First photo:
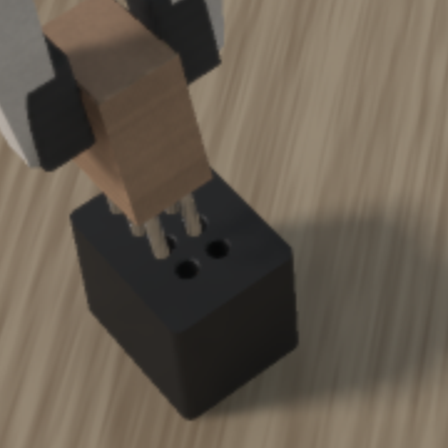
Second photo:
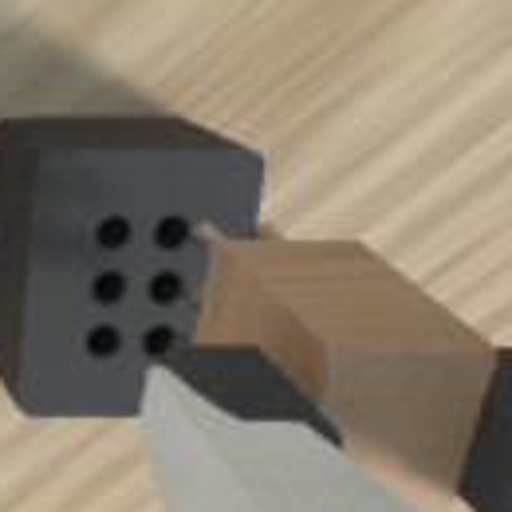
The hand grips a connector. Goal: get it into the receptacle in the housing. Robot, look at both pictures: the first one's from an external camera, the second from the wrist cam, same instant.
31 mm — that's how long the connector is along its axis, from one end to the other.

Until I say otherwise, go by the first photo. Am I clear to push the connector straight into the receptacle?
No. Tilt the connector's rear end 6.1° to the right and 5.0° nearer to the camera, pivoting on its leading end. Shift the connector 2.8 mm to the right and 3.9 mm further from the camera. Then guide it straight in.

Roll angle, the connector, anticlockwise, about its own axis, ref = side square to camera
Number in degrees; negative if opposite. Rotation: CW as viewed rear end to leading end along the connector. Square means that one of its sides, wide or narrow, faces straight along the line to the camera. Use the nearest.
20.8
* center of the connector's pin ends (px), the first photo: (156, 219)
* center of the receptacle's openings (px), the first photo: (179, 234)
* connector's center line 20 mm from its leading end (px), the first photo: (121, 111)
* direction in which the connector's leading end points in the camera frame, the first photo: [0.18, 0.73, 0.66]
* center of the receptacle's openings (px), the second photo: (137, 287)
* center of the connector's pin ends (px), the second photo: (220, 290)
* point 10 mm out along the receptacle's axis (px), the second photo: (169, 316)
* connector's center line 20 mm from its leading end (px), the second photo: (317, 389)
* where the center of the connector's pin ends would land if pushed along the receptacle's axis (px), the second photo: (188, 266)
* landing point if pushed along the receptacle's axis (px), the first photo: (162, 260)

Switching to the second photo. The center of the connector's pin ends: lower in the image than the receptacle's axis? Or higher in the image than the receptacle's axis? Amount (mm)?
higher, 2.0 mm

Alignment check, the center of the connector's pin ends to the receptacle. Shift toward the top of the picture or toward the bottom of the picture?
down
